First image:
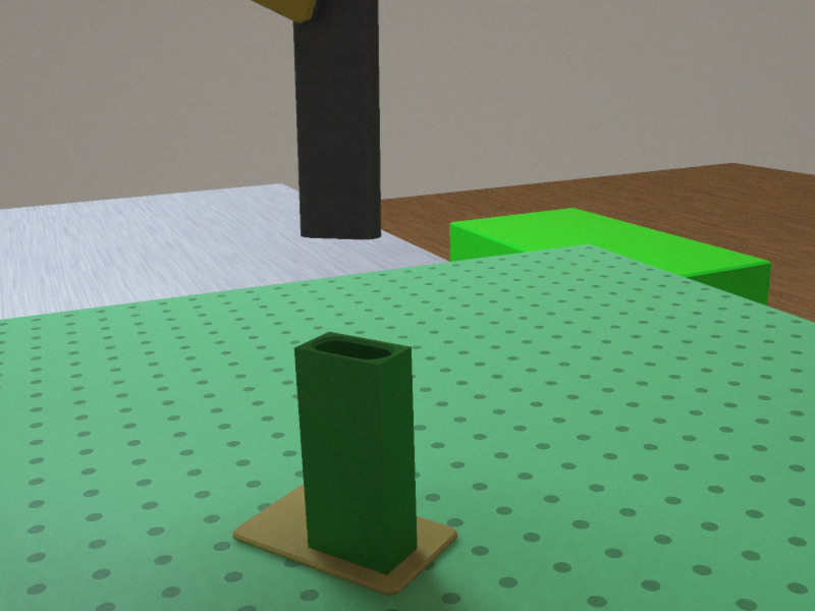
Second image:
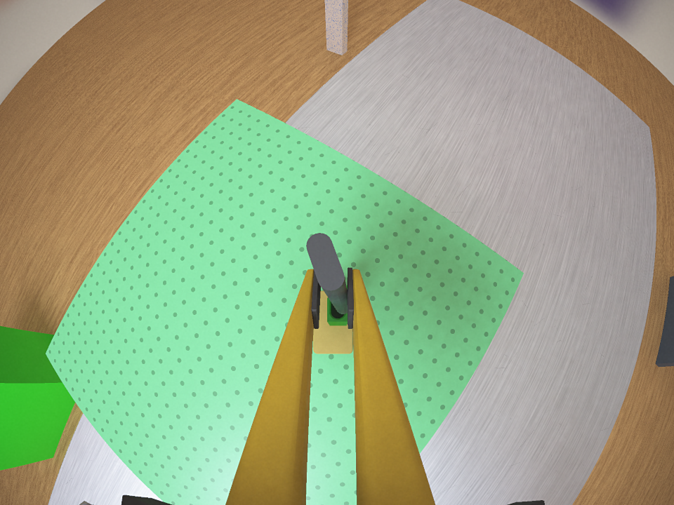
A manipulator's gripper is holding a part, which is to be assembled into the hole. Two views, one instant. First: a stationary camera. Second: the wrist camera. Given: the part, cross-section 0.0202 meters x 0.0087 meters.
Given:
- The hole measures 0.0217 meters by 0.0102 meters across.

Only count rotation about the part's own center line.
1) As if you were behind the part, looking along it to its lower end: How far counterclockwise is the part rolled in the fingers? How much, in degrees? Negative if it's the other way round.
20
